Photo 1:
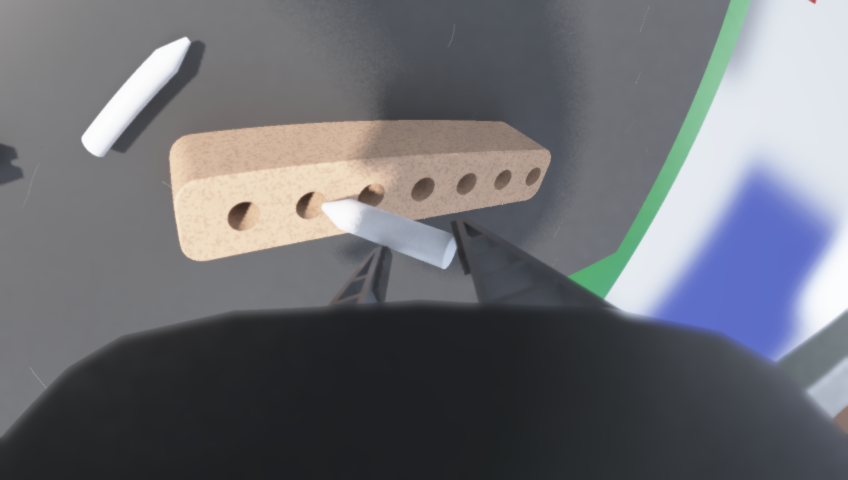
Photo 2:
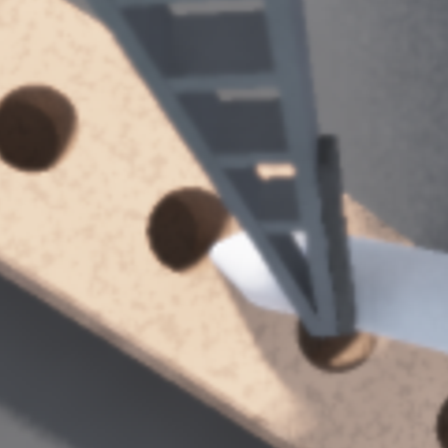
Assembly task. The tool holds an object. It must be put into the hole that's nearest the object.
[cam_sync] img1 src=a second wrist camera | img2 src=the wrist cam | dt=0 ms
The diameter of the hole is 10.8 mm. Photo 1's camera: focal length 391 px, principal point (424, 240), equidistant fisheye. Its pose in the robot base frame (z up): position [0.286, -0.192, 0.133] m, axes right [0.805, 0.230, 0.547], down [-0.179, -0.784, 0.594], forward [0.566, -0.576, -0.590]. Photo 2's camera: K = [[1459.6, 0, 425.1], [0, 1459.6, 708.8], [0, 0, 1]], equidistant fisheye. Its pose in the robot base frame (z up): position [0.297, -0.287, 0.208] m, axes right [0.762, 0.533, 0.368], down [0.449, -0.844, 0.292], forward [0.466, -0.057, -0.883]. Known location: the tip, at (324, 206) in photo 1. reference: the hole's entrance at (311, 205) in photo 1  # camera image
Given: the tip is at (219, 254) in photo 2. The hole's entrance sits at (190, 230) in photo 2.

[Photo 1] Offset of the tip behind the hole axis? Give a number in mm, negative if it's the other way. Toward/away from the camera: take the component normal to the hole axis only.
2.8
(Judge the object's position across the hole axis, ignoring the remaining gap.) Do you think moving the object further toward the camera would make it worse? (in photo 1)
No
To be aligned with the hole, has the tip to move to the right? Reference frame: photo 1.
No
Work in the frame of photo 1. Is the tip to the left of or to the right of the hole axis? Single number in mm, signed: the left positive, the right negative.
-3.5
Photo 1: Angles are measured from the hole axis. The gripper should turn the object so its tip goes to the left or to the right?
So the tip goes to the right.
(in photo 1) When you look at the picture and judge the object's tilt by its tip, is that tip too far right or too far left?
The tip is too far left.
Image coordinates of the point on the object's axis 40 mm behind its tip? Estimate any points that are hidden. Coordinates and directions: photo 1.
(432, 245)
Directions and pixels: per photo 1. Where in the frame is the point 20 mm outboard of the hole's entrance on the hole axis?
(335, 242)
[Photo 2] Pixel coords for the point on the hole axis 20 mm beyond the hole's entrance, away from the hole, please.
(230, 227)
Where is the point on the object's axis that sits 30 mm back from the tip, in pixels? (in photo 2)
(405, 293)
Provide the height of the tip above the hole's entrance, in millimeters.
0.8 mm
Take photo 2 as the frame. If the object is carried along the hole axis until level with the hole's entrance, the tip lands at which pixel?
(217, 254)
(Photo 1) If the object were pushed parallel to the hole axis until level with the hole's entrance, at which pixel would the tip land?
(323, 205)
